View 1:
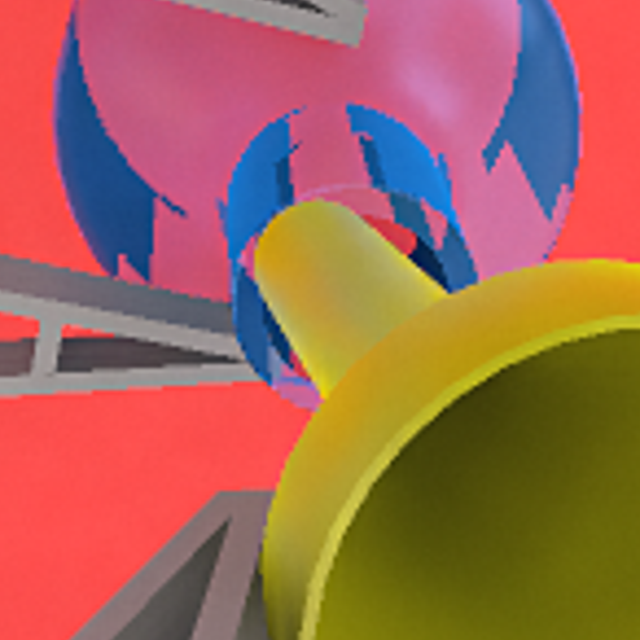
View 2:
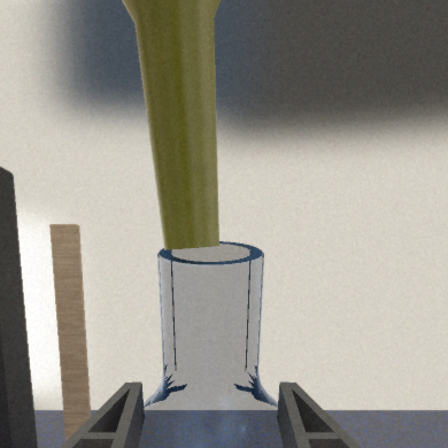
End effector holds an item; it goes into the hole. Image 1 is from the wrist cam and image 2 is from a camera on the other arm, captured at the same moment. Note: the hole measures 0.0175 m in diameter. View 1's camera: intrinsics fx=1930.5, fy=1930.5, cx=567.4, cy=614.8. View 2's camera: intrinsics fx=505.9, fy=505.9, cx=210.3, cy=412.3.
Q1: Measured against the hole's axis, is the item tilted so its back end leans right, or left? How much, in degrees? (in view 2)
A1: 4 degrees left

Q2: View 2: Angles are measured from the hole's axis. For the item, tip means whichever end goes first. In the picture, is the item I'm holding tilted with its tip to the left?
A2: No

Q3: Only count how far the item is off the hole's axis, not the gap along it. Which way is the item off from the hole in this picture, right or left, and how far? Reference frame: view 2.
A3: Left, 4.0 mm

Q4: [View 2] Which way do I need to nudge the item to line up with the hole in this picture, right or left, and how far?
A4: Right, 4.0 mm

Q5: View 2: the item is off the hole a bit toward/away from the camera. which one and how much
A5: toward, 4.8 mm

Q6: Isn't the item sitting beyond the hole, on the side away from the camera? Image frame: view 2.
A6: No

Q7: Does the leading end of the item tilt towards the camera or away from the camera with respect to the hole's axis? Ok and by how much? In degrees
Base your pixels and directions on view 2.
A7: 11 degrees towards
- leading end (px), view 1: (315, 262)
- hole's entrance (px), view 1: (357, 306)
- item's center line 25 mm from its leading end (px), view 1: (393, 355)
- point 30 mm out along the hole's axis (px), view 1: (383, 437)
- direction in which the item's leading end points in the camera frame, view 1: [-0.36, -0.45, 0.82]
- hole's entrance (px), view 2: (210, 251)
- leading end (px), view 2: (191, 247)
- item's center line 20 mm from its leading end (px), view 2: (183, 139)
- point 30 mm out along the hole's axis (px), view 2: (210, 87)
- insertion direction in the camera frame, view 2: [0.00, 0.86, 0.50]
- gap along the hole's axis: 2.0 mm
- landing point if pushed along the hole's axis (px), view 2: (192, 257)
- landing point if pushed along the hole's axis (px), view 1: (314, 255)
